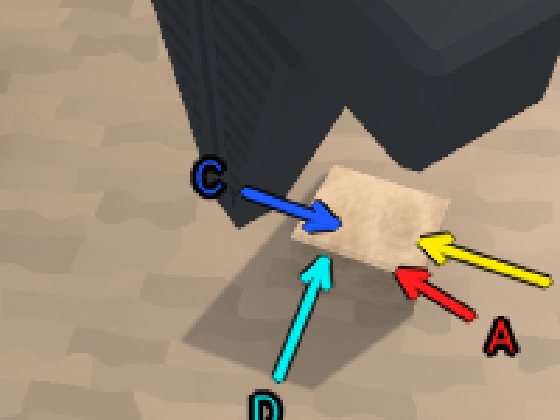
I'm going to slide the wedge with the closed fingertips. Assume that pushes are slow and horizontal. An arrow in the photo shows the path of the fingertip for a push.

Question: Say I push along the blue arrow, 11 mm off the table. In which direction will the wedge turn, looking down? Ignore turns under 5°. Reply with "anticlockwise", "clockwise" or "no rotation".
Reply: no rotation
